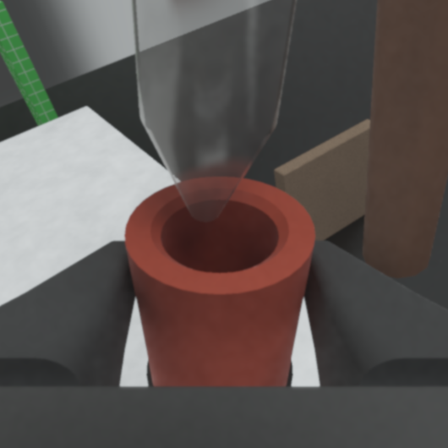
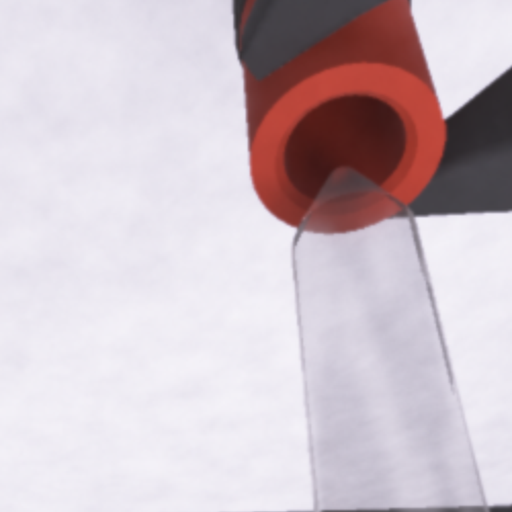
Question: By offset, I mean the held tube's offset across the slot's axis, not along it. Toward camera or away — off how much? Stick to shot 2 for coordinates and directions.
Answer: 4.1 mm away from the camera.

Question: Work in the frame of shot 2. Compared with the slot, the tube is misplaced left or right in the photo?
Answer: Left

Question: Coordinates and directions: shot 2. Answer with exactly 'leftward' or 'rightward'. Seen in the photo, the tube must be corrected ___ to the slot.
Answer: rightward

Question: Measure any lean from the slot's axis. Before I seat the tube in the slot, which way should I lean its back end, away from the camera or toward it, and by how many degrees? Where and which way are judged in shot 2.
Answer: Away from the camera, by 4 degrees.

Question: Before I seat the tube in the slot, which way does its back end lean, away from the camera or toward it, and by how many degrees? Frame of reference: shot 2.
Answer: Toward the camera, by 4 degrees.

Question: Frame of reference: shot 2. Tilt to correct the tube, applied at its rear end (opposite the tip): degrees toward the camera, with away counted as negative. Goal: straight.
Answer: -4°
